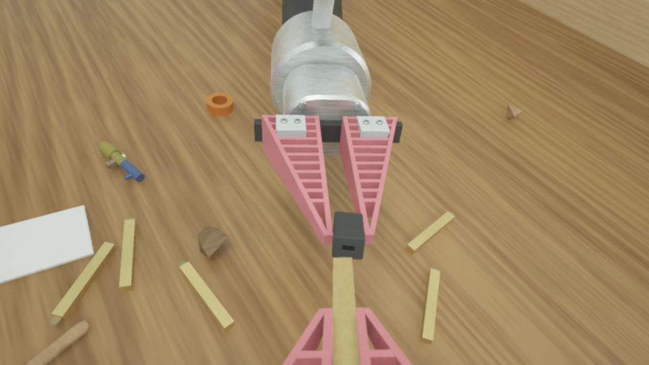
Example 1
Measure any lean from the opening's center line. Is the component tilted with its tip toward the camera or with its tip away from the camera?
It's tilted 2.7° with its tip away from the camera.

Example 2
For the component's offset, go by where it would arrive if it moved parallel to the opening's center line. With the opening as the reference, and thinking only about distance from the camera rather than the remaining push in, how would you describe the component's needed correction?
Further from the camera

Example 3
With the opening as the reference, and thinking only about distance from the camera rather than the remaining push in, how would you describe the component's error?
Closer to the camera than the target

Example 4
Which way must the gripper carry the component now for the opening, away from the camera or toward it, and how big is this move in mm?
Away from the camera, 2 mm.

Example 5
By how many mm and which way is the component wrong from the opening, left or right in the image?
2 mm left
